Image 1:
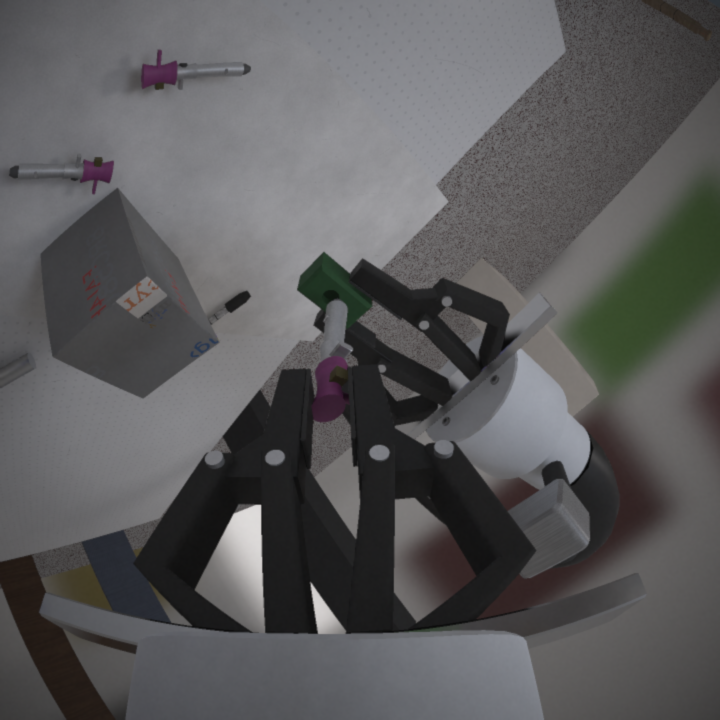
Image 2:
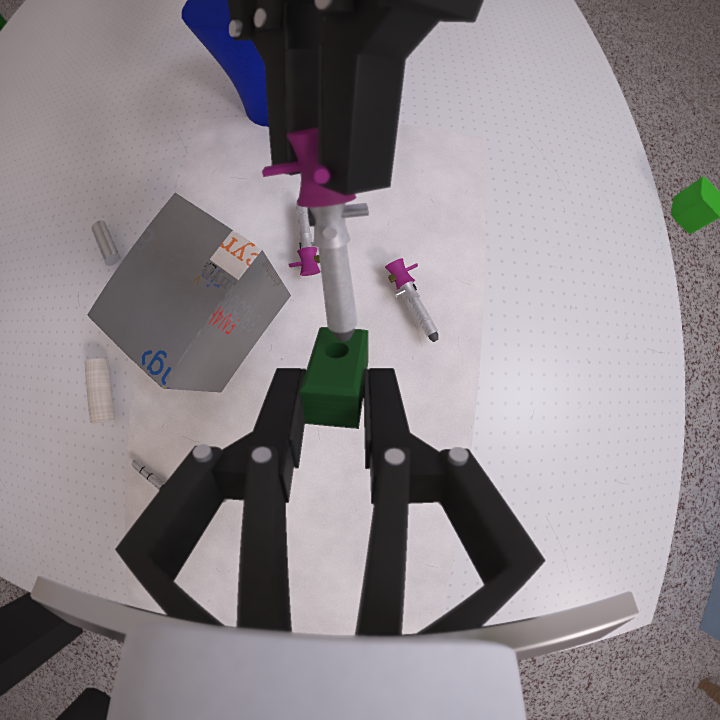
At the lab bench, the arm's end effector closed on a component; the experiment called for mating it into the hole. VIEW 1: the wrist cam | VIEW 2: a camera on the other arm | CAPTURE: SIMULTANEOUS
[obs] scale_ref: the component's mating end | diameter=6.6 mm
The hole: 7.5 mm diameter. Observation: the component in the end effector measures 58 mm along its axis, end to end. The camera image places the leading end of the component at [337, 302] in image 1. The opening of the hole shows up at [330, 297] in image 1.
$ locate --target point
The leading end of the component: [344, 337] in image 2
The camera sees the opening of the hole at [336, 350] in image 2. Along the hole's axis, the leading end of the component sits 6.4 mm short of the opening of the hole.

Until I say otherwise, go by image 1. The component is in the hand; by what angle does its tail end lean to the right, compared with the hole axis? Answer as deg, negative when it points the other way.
-2
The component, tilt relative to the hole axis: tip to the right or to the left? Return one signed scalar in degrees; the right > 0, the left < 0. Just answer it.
2
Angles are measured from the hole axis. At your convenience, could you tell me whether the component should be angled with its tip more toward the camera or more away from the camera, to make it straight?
Away
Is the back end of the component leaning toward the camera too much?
No
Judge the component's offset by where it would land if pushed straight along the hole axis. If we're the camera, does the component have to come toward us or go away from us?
away from us
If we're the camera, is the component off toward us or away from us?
toward us
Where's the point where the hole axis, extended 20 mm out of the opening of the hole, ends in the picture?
[329, 322]
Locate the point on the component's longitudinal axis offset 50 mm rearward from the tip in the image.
[329, 389]
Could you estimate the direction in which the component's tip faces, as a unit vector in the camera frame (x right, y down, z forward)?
[0.02, -0.65, 0.76]
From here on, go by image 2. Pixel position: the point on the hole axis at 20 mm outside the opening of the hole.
[333, 294]
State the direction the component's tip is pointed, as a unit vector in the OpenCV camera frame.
[0.08, 0.75, 0.66]
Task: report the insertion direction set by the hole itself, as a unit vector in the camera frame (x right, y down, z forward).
[0.01, 0.75, 0.66]
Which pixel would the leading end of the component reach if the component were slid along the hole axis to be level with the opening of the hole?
[345, 353]
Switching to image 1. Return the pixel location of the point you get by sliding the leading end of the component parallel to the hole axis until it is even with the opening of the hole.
[337, 295]
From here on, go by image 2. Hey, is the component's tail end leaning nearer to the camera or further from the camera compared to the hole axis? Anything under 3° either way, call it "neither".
neither
